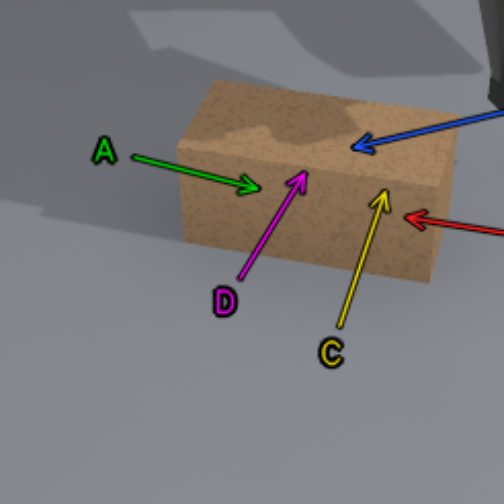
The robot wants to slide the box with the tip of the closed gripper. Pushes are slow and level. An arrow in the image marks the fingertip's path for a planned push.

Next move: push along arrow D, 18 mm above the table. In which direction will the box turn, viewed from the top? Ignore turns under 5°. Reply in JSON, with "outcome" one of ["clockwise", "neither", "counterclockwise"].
{"outcome": "clockwise"}
